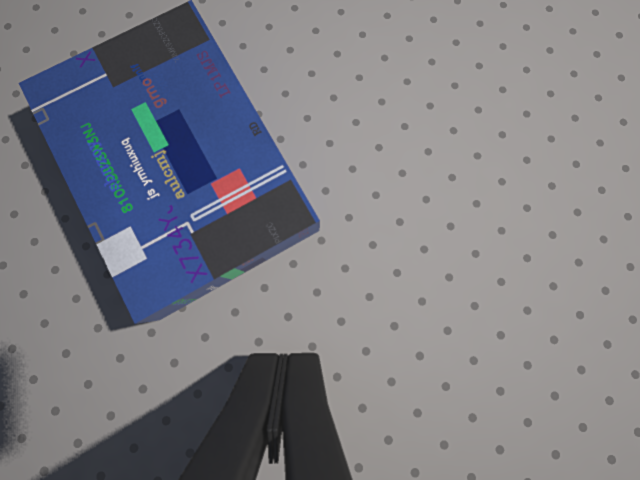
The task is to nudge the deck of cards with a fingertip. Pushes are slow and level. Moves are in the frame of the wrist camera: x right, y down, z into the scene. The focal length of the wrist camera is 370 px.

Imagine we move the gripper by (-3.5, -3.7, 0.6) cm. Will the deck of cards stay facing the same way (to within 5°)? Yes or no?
No

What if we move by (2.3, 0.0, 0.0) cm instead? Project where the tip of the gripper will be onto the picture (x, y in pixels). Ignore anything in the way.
(358, 366)

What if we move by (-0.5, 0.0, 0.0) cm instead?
(268, 366)
